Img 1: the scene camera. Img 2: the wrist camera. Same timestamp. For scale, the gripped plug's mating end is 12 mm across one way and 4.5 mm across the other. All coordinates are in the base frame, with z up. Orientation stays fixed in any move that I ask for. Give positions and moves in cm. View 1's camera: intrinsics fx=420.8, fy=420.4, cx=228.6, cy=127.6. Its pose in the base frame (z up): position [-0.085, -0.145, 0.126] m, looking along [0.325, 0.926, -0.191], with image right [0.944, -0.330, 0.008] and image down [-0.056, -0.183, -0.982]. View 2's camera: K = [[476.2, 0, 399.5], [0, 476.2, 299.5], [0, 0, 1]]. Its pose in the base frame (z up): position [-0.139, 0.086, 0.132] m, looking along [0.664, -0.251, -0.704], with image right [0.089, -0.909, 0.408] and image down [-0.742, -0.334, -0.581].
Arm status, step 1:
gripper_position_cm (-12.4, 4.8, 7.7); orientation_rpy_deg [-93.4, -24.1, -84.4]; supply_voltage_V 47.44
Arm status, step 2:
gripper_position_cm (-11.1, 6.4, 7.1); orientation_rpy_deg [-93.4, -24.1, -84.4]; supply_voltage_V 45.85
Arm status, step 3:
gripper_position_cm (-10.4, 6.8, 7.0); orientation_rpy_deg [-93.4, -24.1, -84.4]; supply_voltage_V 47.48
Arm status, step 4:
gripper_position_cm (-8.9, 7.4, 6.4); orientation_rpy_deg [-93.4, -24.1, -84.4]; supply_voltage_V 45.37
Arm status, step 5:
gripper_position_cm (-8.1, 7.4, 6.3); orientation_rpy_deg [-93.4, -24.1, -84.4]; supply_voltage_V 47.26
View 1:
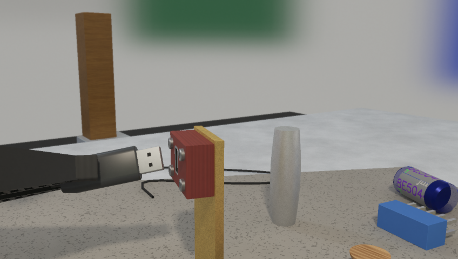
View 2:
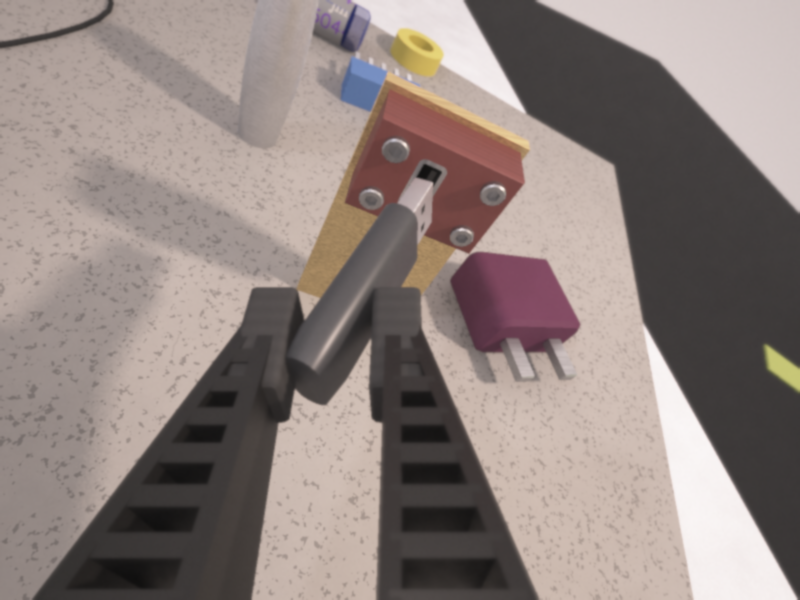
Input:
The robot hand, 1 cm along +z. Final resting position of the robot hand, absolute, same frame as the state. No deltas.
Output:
(-8.1, 7.4, 7.3)
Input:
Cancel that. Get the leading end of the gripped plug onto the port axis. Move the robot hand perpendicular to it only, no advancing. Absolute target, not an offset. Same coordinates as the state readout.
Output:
(-8.1, 7.4, 6.1)
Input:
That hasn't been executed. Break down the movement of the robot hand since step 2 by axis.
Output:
(3.0, 1.0, -0.8)
